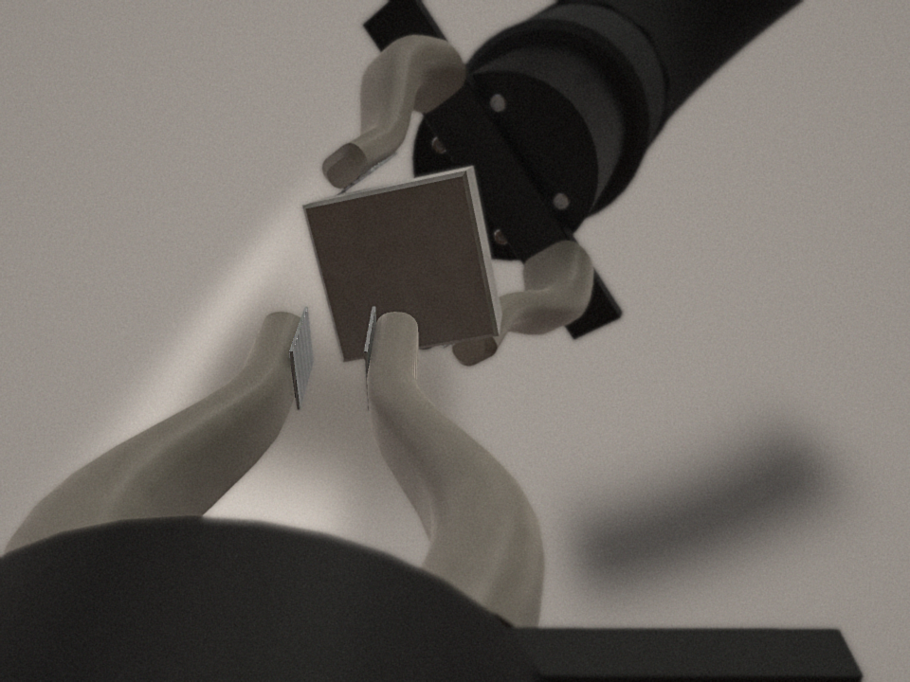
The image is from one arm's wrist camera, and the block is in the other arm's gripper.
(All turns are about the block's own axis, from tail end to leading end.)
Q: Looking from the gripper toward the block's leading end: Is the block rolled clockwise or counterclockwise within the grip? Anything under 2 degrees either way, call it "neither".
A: Counterclockwise
